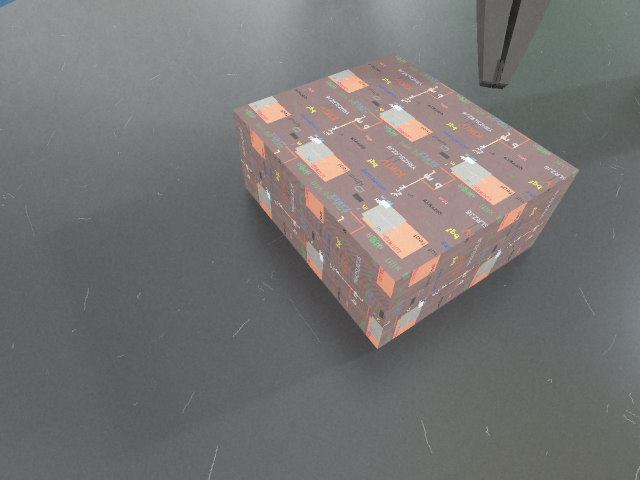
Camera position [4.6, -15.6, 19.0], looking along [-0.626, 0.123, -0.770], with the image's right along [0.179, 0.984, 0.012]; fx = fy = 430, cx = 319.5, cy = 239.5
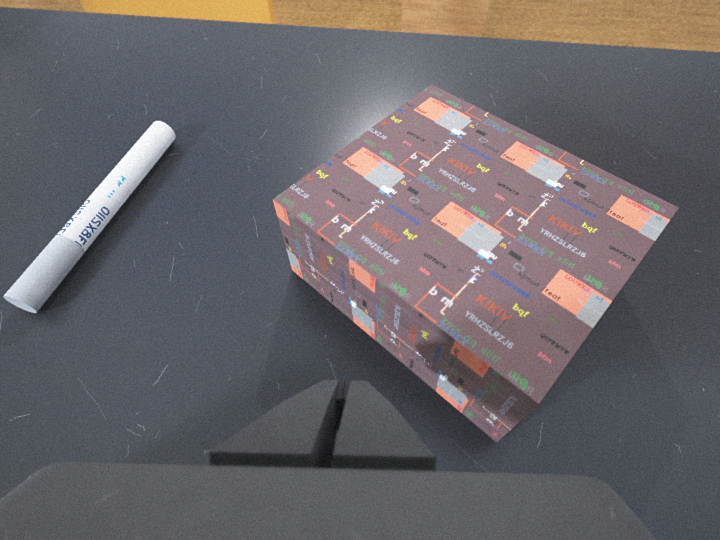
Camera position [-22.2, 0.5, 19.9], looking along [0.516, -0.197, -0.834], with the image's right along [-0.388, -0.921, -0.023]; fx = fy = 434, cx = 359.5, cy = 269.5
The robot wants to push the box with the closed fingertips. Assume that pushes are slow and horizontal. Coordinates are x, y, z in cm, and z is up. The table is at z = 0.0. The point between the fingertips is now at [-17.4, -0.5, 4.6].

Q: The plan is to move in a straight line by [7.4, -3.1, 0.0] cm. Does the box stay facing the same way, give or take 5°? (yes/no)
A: no

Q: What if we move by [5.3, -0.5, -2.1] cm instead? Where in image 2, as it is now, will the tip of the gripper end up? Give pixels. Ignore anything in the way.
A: [315, 300]

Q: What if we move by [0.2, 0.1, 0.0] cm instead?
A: [342, 392]

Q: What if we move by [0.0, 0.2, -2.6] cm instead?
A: [343, 418]
